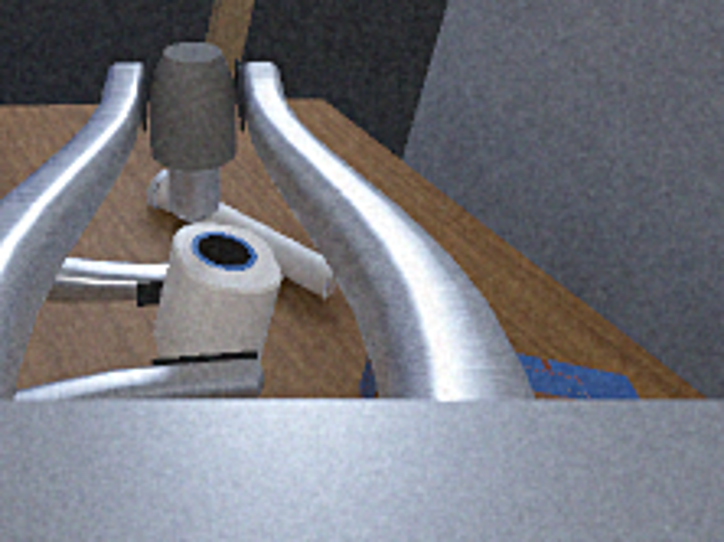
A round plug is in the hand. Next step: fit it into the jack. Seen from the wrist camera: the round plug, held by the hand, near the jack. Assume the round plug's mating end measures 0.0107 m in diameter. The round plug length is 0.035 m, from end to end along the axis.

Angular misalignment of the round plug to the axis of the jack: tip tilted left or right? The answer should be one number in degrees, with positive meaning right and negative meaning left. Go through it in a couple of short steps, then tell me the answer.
Tip at x=194, y=211
30 mm back along its center line: x=192, y=77
If it were straight, that would be at x=222, y=80
The difference has a component of 29.9 px left
At about 5.06 px/mm, that's 29.9 / 5.06 = 5.9 mm
Its rear end leans asin(5.9 / 30) = 11° that way, so its tip points right
So: 11

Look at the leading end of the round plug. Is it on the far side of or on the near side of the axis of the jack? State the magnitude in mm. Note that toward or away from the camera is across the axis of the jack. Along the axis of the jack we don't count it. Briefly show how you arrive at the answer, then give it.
Tip at x=194, y=211, jack at x=223, y=250
Gap along the axis ≈ 5.9 mm
Pushed straight in, it lands at x=188, y=236
Its miss has a component of 5.4 px to the far side
Scale that way ≈ 2.57 px/mm
Offset = 5.4 / 2.57 = 2.1 mm
So: 2.1 mm to the far side

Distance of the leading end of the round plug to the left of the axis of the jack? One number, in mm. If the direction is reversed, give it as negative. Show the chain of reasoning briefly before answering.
Tip at x=194, y=211, jack at x=223, y=250
Gap along the axis ≈ 5.9 mm
Pushed straight in, it lands at x=188, y=236
Its miss has a component of 37.6 px left
Scale that way ≈ 4.81 px/mm
Offset = 37.6 / 4.81 = 7.8 mm
So: 7.8

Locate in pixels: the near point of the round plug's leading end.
x=191, y=221

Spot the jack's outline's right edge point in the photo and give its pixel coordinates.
x=250, y=257

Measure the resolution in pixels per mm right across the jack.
4.9

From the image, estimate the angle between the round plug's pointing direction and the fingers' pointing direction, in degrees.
90
